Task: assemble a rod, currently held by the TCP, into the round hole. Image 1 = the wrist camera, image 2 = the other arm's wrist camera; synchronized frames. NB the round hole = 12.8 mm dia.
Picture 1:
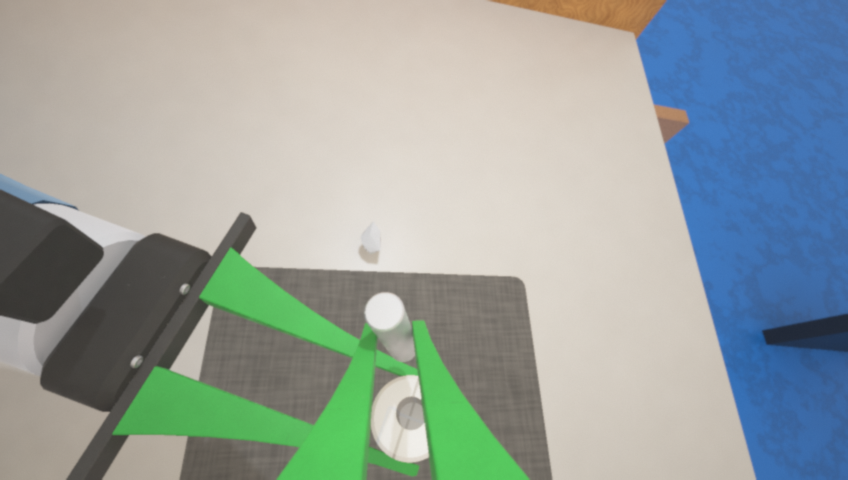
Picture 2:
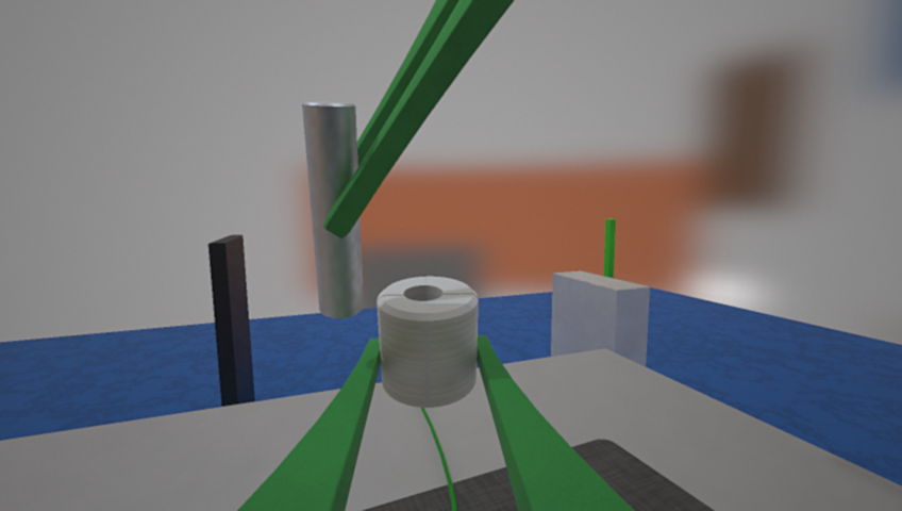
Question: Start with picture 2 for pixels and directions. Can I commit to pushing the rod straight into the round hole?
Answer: Not yet. Swing the rod's rear end 3° away from the viewer, pivoting on its tip. Shift the rod 24.9 mm to the right and 9.1 mm away from the viewer. Then push it straight in.
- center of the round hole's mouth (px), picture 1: [411, 412]
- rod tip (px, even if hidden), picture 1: [403, 347]
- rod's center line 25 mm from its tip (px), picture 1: [396, 334]
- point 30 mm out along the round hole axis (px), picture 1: [409, 406]
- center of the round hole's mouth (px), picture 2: [423, 292]
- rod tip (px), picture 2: [341, 308]
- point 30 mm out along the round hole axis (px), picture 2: [421, 200]
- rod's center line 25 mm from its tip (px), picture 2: [336, 226]
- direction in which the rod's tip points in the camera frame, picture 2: [-0.04, 0.93, 0.37]
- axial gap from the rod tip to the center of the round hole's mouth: 0.7 mm
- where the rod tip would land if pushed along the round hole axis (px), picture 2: [341, 310]
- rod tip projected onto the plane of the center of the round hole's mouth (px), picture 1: [403, 347]
